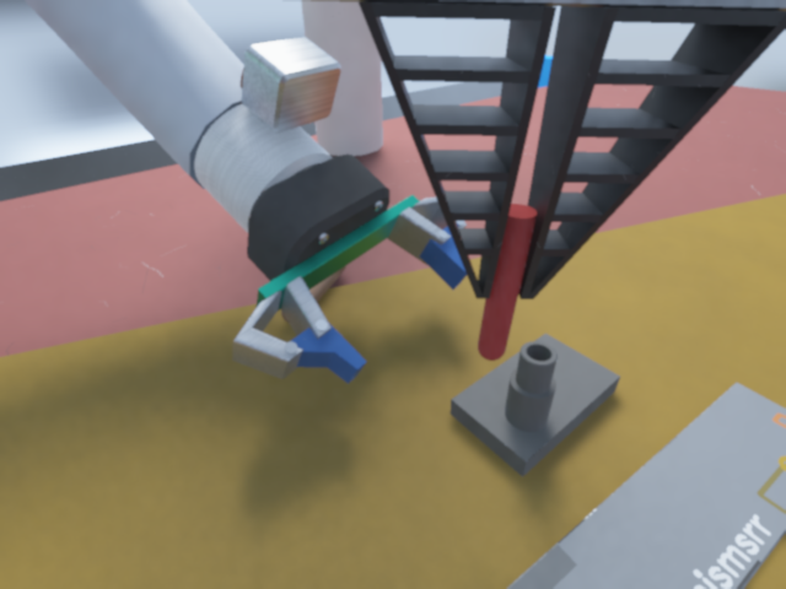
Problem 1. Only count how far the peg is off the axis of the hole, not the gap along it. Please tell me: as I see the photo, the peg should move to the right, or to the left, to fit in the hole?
To the right

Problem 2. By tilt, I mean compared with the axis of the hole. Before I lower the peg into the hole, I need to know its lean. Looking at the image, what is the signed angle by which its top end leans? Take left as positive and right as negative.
-3°

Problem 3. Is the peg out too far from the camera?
No
